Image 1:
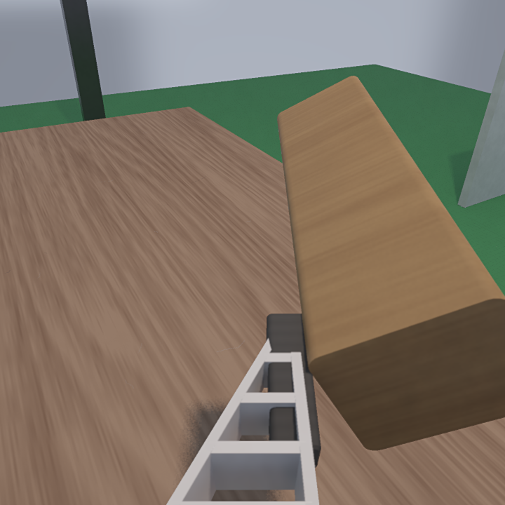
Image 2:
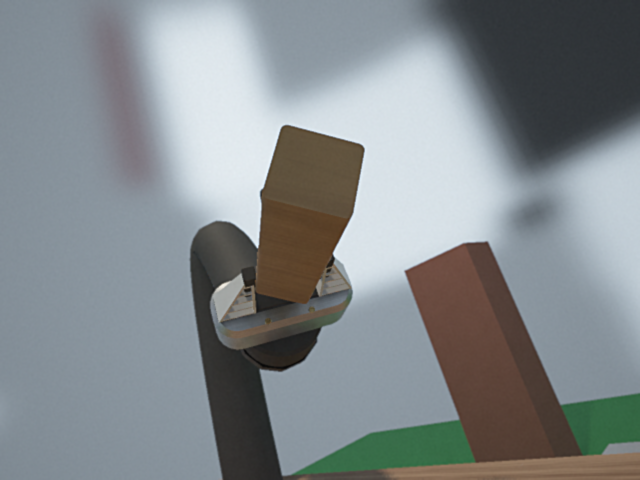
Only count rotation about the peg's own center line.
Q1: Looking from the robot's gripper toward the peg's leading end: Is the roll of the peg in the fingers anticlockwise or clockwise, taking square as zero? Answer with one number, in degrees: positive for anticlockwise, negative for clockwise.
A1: 28
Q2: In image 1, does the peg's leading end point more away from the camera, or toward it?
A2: away
